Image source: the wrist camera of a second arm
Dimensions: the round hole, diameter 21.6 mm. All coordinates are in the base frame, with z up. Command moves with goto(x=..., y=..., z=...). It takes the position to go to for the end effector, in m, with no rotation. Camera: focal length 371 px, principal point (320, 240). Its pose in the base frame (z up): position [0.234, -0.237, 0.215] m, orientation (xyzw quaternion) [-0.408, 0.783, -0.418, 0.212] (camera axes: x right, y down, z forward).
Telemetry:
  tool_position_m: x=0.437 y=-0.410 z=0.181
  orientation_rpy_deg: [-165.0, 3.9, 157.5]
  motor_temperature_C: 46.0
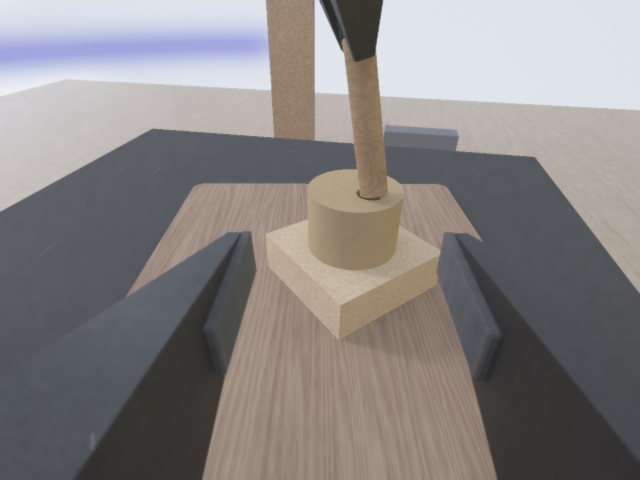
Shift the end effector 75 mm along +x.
goto(x=0.512, y=-0.410, z=0.181)
